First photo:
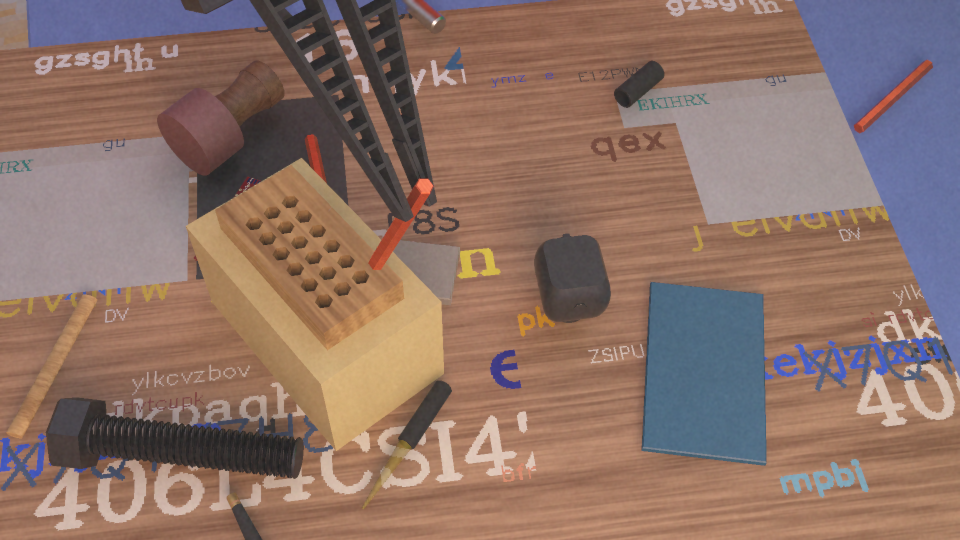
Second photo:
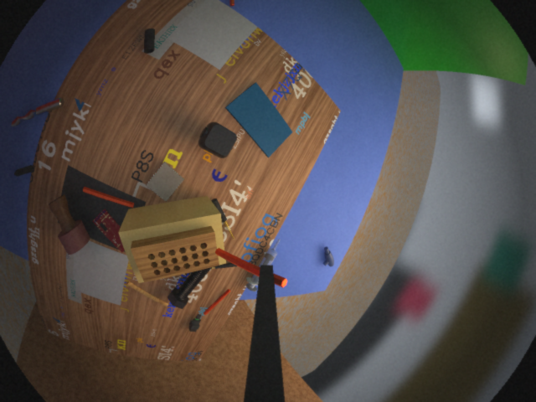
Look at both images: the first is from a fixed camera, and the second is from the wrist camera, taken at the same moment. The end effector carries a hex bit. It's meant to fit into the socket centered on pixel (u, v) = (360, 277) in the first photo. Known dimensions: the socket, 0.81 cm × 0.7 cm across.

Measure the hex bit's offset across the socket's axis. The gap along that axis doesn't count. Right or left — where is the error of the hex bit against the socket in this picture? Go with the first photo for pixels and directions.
Right

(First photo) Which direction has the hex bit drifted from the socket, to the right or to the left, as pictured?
It has drifted to the right.

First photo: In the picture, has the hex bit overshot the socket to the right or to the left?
It has overshot to the right.

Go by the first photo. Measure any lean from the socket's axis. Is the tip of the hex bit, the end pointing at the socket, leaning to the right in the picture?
No

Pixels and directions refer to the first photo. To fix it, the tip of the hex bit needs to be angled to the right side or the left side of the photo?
It needs to be angled to the right side.

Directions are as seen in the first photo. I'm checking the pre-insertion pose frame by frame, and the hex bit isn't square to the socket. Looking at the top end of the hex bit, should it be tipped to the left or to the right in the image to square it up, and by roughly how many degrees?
To the left, about 16°

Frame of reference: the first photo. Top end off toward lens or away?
toward

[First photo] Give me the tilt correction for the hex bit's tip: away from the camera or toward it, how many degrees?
Toward the camera, 14°

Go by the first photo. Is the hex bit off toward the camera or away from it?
toward
